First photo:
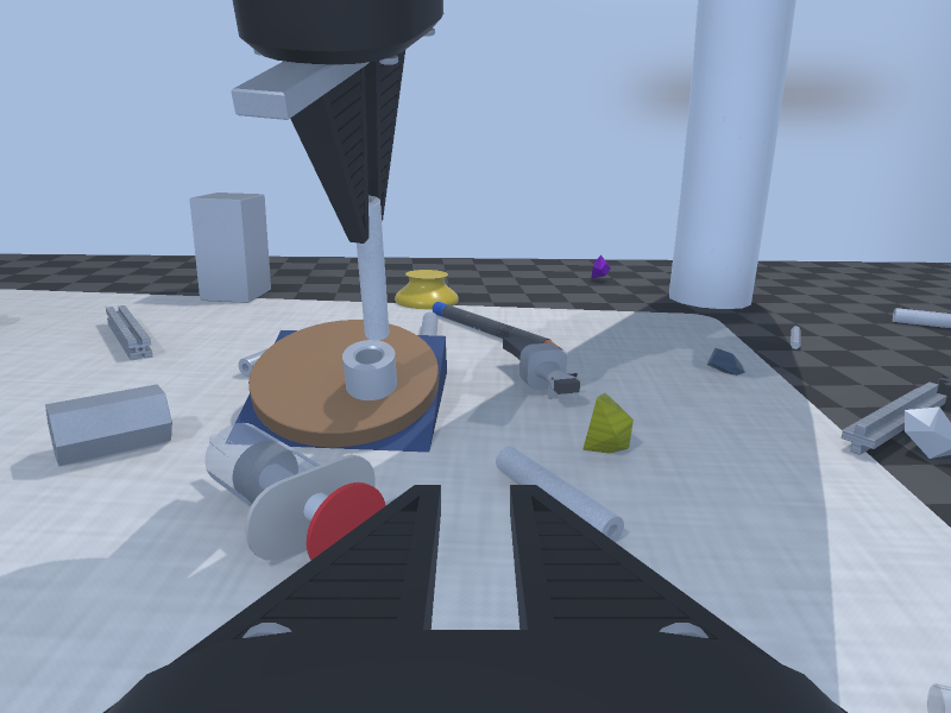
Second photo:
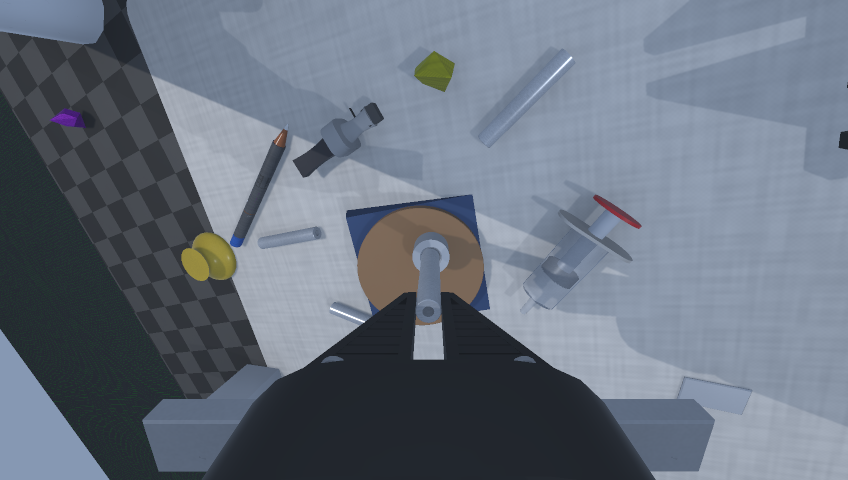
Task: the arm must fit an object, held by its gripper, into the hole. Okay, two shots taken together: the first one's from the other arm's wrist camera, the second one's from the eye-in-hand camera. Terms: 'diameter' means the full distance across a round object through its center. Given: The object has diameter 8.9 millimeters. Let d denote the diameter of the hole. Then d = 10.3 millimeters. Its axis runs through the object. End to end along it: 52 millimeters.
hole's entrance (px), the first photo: (368, 354)
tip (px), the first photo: (377, 333)
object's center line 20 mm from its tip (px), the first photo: (373, 286)
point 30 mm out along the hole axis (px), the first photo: (362, 285)
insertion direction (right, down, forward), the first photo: [-0.01, 0.81, 0.59]
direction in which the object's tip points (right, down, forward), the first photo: [-0.02, 0.81, 0.59]
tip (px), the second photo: (430, 257)
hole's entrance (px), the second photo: (430, 257)
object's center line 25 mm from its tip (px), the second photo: (429, 278)
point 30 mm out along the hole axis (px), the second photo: (430, 281)
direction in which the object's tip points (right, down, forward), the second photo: [0.02, -0.28, 0.96]
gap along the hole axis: 10.2 mm
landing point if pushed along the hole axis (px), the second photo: (430, 250)
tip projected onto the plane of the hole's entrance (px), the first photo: (378, 356)
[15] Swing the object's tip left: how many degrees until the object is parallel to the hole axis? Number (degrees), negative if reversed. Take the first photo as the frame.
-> 0
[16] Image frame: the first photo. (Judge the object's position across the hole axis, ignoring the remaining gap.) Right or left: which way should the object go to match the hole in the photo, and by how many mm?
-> Left, 3.8 mm
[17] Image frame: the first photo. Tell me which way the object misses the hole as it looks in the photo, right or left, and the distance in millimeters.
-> Right, 3.8 millimeters
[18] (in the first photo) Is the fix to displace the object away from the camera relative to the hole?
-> Yes
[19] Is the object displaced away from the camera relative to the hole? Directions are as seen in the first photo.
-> No
